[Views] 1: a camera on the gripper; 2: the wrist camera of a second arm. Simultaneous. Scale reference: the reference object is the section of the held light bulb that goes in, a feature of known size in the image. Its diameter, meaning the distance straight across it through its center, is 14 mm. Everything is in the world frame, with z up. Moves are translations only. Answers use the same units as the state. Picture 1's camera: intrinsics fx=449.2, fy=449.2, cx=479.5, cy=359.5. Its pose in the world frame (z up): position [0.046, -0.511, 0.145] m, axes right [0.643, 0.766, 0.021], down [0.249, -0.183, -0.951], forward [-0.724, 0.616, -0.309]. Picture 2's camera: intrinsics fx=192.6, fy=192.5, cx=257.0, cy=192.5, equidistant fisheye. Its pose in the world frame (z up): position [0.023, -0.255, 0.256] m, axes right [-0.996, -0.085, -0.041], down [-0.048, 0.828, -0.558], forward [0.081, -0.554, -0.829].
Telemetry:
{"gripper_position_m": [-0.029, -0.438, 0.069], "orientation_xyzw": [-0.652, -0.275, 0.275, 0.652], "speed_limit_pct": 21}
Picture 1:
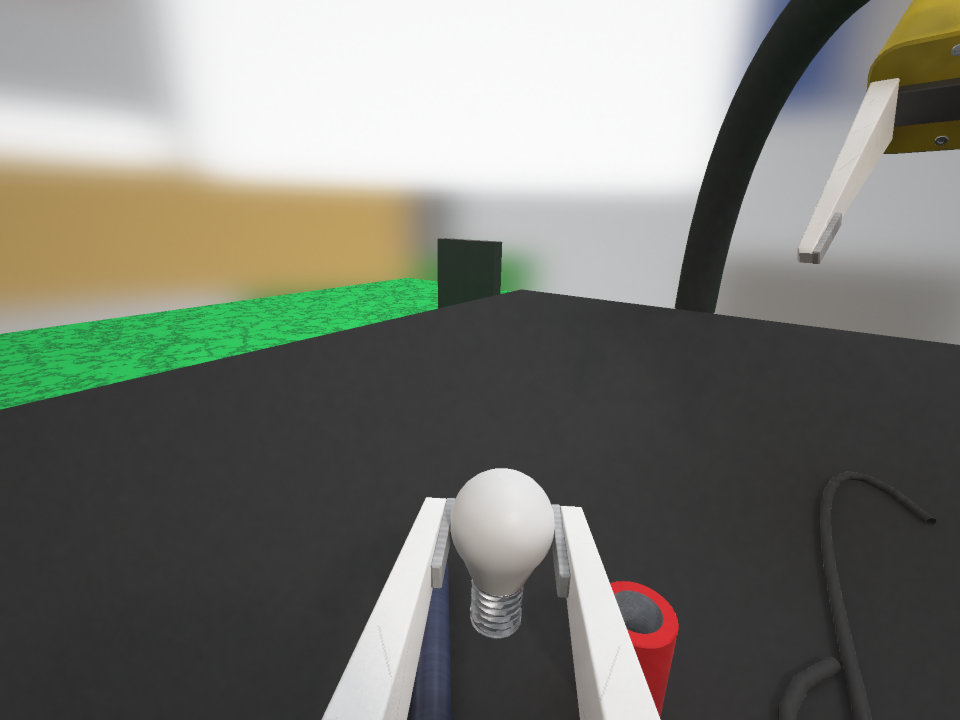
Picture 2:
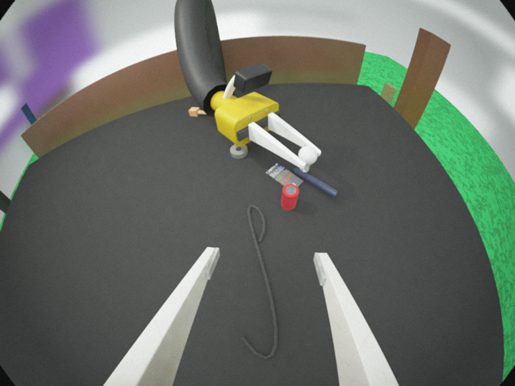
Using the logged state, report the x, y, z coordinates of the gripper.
[-0.029, -0.438, 0.069]
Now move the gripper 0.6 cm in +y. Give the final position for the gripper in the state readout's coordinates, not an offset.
[-0.029, -0.432, 0.069]
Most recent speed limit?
21%
